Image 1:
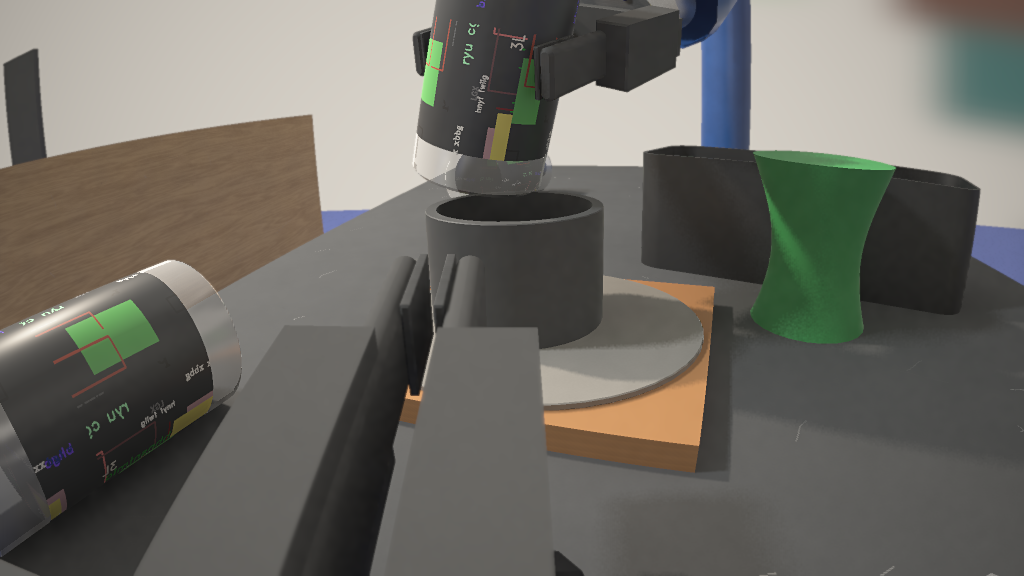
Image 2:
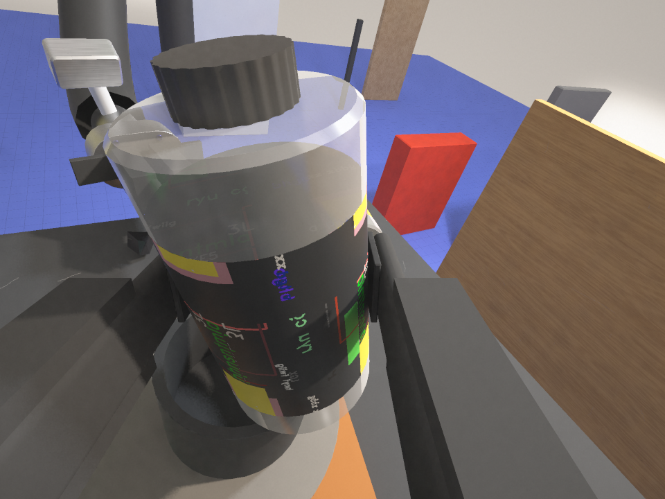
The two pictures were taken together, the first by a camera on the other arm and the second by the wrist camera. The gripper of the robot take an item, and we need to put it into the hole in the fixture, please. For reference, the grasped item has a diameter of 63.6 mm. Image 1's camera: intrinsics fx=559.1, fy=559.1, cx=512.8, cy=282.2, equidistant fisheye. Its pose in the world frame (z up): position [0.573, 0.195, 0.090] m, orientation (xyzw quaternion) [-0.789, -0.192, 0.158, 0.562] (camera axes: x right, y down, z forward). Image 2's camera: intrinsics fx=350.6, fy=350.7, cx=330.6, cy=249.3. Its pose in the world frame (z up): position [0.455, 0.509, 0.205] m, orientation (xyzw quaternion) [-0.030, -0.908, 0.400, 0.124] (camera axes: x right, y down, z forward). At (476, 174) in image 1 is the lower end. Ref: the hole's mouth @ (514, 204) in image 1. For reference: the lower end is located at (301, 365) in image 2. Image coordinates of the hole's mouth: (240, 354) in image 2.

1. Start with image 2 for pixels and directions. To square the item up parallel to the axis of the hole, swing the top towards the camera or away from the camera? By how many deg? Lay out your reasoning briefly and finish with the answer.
If it were straight, the item would be seen about 31° from end-on
It's seen about 32° from end-on
Its top leans 32 - 31 = 1° away from the camera, so its lower end points towards the camera
=> 1 degree towards

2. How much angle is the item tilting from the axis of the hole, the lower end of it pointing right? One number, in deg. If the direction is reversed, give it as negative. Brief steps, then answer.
Lower end at (301, 365)
50 mm back along its center line: (284, 294)
If it were straight, that would be at (321, 296)
The difference has a component of 36.7 px left
At about 2.63 px/mm, that's 36.7 / 2.63 = 14.0 mm
Its top leans asin(14.0 / 50) = 16° that way, so its lower end points right
=> 16

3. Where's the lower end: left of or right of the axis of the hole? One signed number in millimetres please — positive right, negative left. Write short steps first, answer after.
Lower end at (301, 365), hole at (240, 354)
Gap along the axis ≈ 11.2 mm
Pushed straight in, it lands at (298, 377)
Its miss has a component of 61.0 px right
Scale that way ≈ 2.03 px/mm
Offset = 61.0 / 2.03 = 30.0 mm
=> 30.0

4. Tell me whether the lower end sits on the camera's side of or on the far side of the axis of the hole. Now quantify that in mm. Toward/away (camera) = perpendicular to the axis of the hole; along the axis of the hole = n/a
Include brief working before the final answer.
Image 2: lower end at (301, 365), hole at (240, 354)
Image 1: lower end at (476, 174), hole at (514, 204)
Let g be the gap along the axis, d the offset away from image 2's camera, and s the offset to the right in image 2
s ≈ 30.1 mm
In image 2 it looks -5.3 mm out along the axis: 0.52 g + 0.85 d - 0.13 s = -5.3
In image 1 it looks 15.7 mm out along the axis: 0.98 g - 0.14 d + 0.12 s = 15.7
Solving: g = 11.1 mm, d = -8.4 mm
=> 8.4 mm to the camera's side
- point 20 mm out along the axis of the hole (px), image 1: (512, 160)
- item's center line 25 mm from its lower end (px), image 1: (484, 125)
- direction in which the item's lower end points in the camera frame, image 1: [-0.18, 0.86, 0.48]
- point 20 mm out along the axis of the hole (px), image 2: (242, 330)
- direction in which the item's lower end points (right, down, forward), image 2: [0.08, 0.75, 0.65]
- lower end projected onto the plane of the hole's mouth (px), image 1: (477, 196)
